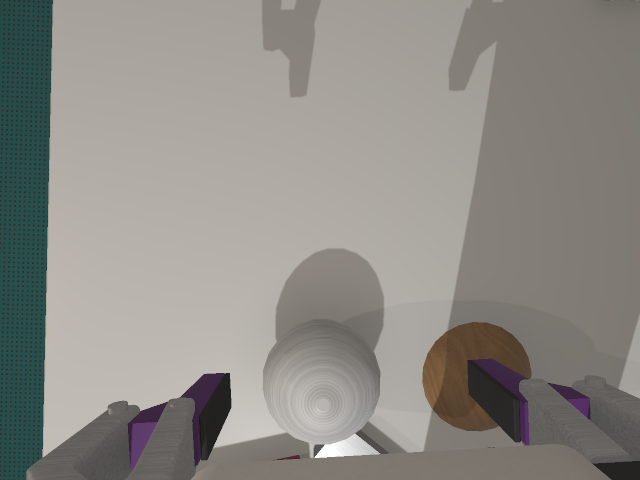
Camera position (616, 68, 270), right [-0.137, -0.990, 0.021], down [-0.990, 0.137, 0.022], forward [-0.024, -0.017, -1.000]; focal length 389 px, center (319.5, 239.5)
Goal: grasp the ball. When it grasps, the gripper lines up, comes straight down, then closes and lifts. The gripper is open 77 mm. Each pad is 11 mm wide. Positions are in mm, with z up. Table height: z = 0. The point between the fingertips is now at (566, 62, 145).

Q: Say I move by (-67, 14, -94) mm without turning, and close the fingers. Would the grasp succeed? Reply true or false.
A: false

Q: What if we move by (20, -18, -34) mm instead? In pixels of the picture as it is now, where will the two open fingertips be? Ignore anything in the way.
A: (285, 302) and (472, 292)

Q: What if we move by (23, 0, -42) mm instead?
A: (243, 298) and (422, 289)

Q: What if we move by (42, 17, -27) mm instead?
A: (187, 260) and (384, 251)

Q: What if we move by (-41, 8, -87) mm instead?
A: (260, 400) and (400, 393)

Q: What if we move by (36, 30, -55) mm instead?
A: (180, 274) and (346, 266)

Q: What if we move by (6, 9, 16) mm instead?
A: (185, 398) and (457, 383)

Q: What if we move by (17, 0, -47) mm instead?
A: (247, 309) and (420, 301)

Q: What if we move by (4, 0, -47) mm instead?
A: (251, 338) and (424, 329)
